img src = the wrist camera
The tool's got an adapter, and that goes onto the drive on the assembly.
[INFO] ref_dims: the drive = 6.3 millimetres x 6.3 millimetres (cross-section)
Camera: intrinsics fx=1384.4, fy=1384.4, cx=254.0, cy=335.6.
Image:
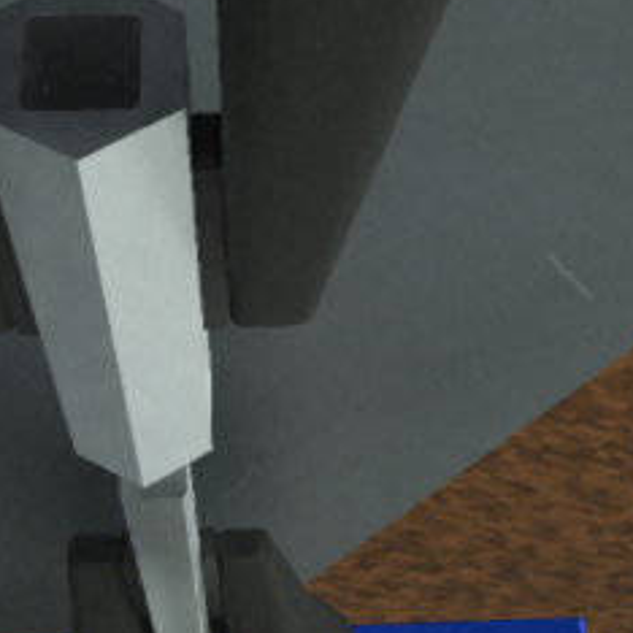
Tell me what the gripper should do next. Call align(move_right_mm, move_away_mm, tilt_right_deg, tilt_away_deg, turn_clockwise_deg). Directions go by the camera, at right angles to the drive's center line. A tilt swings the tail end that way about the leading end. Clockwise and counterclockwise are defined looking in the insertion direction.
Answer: align(0.0, 0.0, 0, 0, 0)
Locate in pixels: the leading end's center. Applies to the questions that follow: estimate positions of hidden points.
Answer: (144, 417)
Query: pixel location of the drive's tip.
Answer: (153, 467)
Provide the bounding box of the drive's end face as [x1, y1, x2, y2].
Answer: [119, 435, 186, 499]
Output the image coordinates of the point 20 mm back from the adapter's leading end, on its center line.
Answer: (125, 308)
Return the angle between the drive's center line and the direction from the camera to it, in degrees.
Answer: 22.4
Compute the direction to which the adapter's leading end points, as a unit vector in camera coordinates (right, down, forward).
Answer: [0.00, 0.46, 0.89]
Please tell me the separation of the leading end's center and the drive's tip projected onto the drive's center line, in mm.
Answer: 11.7
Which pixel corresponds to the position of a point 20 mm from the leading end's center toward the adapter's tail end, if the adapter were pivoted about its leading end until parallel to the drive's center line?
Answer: (125, 308)
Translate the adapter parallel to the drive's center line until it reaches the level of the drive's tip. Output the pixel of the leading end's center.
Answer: (153, 467)
